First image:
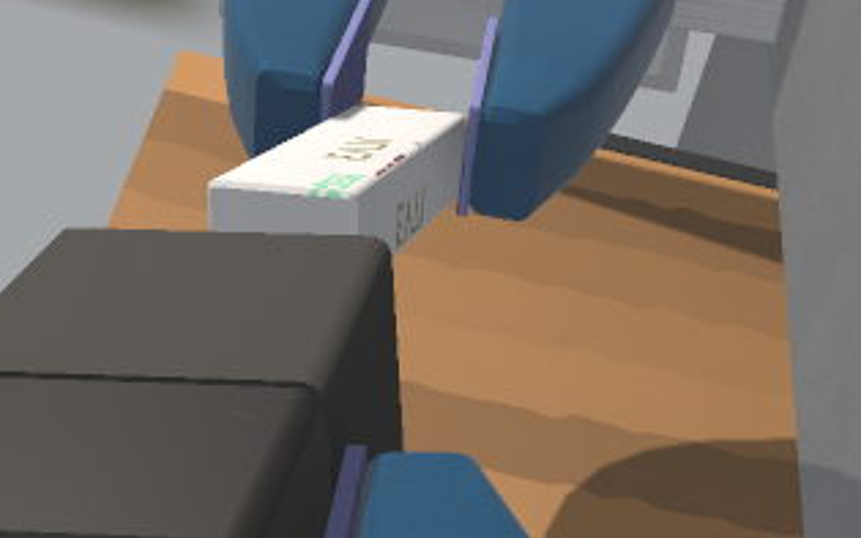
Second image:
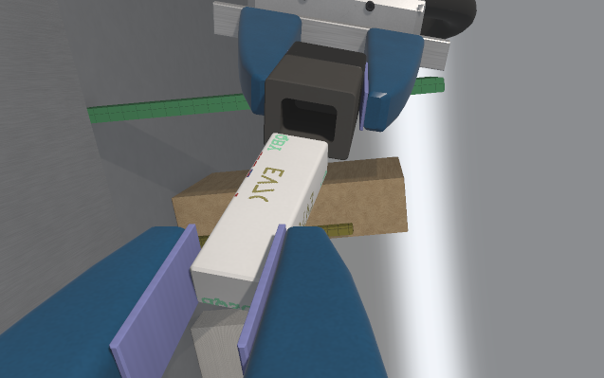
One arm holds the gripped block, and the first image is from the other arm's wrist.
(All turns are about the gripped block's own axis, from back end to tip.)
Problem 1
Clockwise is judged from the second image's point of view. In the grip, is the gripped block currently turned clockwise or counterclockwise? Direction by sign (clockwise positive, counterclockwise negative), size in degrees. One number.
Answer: 6
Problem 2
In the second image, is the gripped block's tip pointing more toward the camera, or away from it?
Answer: Away
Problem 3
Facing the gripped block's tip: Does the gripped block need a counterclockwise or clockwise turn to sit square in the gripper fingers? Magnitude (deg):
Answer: 6° clockwise
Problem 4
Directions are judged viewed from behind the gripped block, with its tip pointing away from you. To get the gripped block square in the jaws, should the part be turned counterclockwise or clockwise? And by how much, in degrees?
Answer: 6° counterclockwise
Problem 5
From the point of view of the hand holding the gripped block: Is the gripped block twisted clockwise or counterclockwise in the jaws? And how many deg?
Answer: 6° clockwise
